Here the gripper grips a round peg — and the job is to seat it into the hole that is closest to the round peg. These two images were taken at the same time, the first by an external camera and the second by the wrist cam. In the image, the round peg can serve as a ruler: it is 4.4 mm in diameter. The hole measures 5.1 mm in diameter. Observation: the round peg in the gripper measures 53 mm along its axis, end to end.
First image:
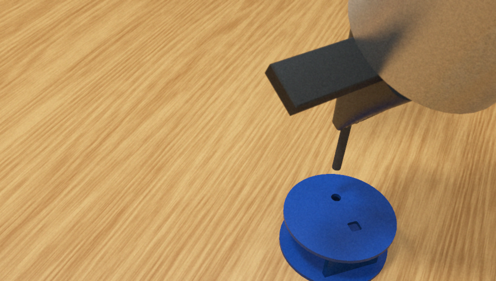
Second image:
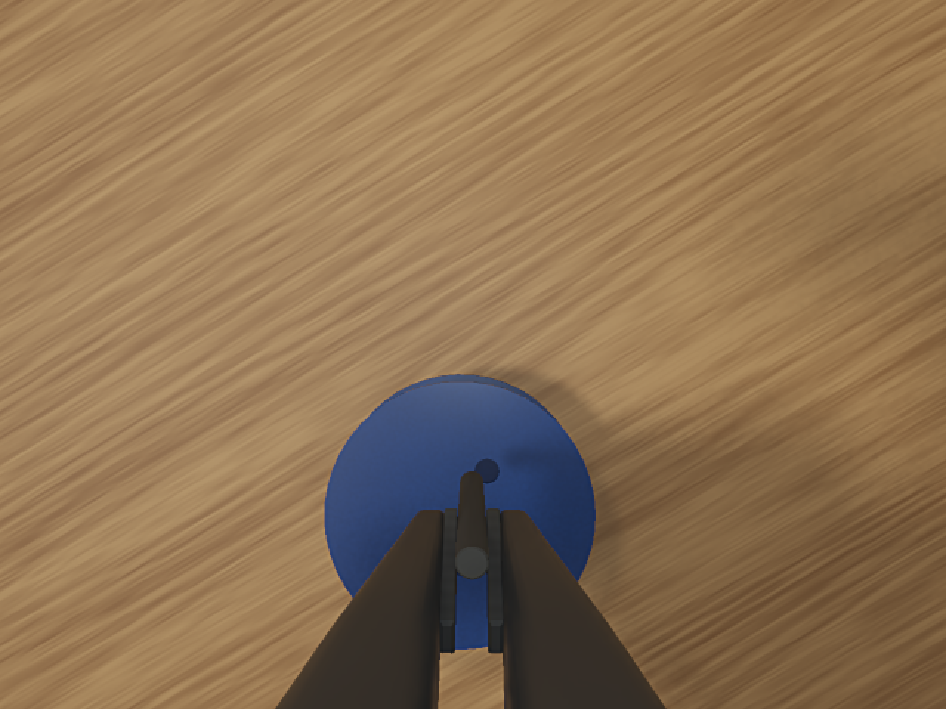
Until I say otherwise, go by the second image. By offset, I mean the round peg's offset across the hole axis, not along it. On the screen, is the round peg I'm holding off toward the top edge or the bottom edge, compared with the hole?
top
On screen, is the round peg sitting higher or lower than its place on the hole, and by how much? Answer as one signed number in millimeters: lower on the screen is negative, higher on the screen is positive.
+2 mm
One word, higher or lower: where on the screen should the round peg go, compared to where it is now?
lower
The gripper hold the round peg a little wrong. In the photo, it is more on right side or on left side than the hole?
Left side
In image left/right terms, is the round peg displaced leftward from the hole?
Yes
